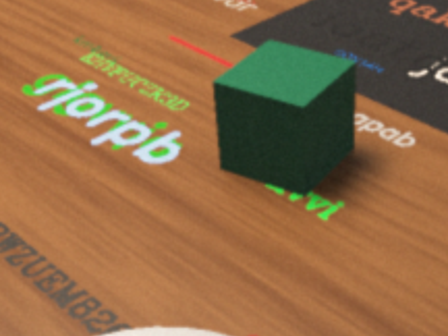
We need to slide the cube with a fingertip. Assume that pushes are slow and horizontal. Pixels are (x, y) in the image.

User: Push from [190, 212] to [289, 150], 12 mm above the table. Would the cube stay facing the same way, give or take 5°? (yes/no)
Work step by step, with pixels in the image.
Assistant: In the image, it goes mostly right.
The center of mass is at [286, 116]. Projected to the push's height, it's at [287, 131].
The push's line passes below the center of mass.
Pushing right, below the center of mass, turns it counterclockwise.
Answer: no
